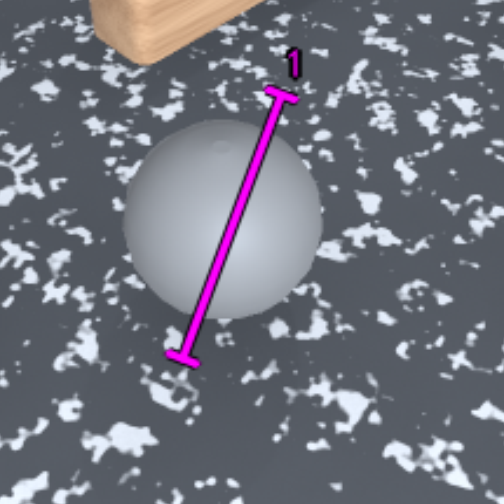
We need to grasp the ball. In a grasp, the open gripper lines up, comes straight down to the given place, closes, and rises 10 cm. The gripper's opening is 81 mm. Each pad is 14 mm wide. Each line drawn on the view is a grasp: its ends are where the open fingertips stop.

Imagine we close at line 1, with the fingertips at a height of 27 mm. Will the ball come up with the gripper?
Yes.
